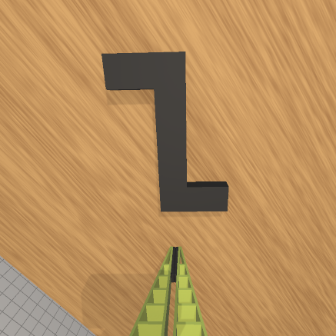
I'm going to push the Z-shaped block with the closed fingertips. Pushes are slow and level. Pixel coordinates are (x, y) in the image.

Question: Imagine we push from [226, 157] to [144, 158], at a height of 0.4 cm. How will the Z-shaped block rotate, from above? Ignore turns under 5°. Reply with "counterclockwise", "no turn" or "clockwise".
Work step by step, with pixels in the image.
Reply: In the image, it goes mostly left.
The center of mass is at [172, 140].
The push's line passes below the center of mass.
Pushing left, below the center of mass, turns it clockwise.
Answer: clockwise
